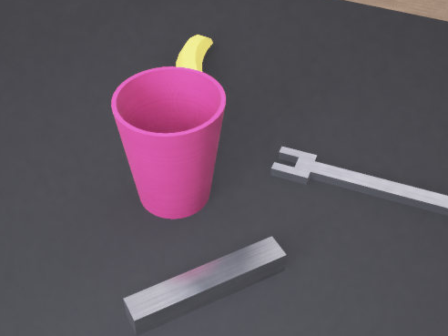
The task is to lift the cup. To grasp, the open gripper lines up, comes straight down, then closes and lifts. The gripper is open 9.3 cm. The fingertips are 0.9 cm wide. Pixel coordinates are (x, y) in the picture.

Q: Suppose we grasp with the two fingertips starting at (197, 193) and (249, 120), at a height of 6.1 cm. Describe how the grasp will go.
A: It slips out as the fingers close.
